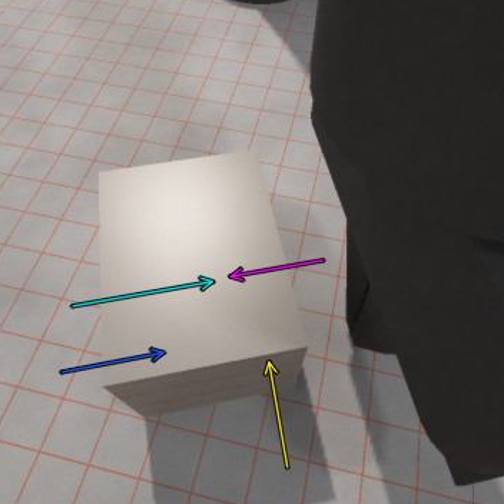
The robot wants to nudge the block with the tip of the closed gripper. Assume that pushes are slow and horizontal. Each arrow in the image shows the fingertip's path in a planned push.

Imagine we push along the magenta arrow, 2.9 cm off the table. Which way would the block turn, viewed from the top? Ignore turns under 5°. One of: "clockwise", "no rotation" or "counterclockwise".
no rotation
